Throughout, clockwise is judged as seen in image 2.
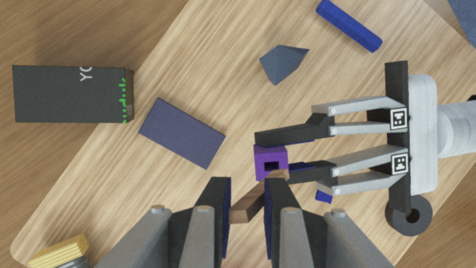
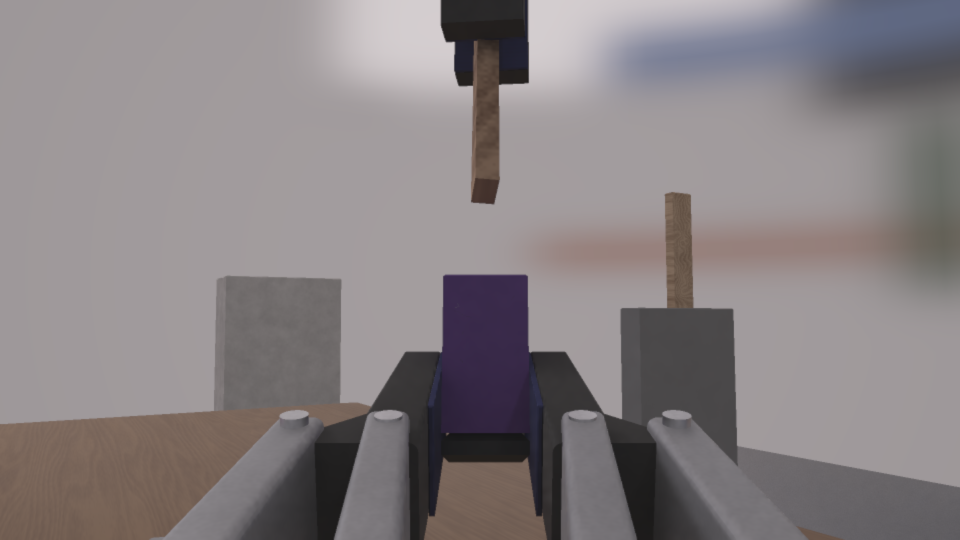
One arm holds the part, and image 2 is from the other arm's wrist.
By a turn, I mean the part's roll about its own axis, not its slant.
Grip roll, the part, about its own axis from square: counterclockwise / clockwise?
clockwise
